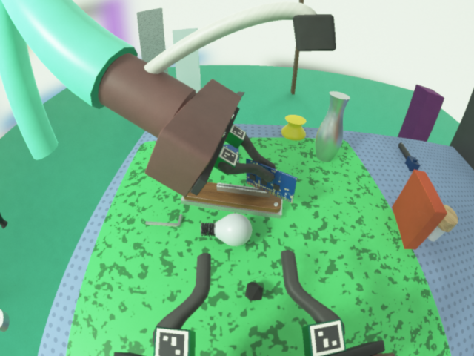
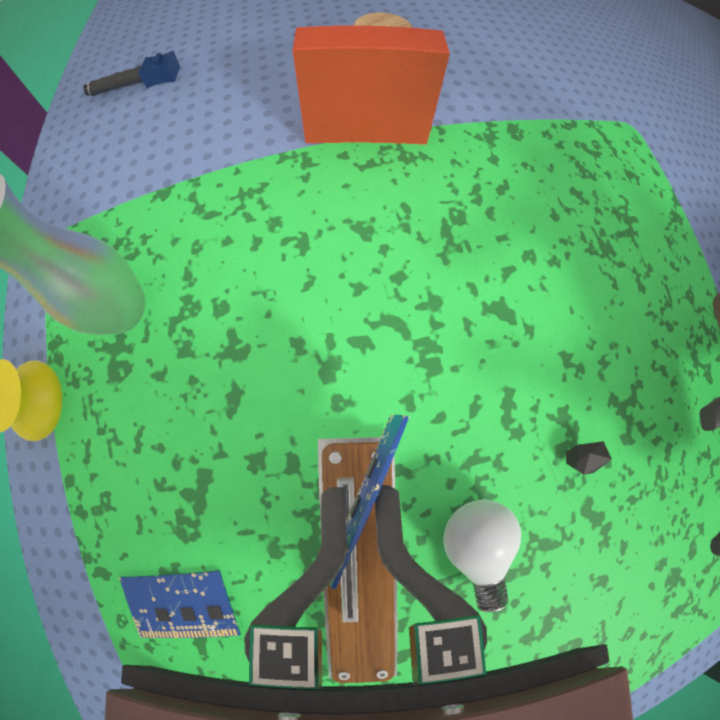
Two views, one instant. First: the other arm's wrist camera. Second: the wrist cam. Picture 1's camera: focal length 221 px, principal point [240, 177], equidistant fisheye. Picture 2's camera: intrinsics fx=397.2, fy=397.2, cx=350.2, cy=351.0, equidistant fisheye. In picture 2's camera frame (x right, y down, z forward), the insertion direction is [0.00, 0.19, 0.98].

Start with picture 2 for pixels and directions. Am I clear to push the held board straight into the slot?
No. Swing the held board's tail end 2 degrees toward the top of the picture, pivoting on its leading end. Twist it 24 degrees counterclockwise, as seen from its tail end. Shift the held board 6 mm left and 28 mm toward the bottom of the picture. Then slide it straight in.
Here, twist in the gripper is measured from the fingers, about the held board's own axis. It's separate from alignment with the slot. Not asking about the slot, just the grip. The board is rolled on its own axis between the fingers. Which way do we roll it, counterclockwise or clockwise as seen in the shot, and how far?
Counterclockwise, 24°
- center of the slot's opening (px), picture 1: [243, 187]
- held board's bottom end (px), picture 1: [268, 192]
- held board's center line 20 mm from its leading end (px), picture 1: [269, 178]
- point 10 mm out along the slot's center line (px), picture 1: [243, 180]
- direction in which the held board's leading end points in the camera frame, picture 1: [0.03, 0.74, 0.67]
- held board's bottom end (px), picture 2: [363, 485]
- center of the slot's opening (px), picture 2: [348, 555]
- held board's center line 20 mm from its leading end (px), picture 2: [366, 496]
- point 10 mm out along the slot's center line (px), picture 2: [347, 563]
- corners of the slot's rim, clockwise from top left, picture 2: [342, 485], [348, 485], [353, 617], [347, 617]
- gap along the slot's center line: 4 mm
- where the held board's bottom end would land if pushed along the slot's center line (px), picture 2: [362, 483]
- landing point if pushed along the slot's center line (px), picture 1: [268, 195]
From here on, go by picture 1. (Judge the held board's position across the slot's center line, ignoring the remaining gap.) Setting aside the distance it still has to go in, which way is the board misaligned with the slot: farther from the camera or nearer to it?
Nearer
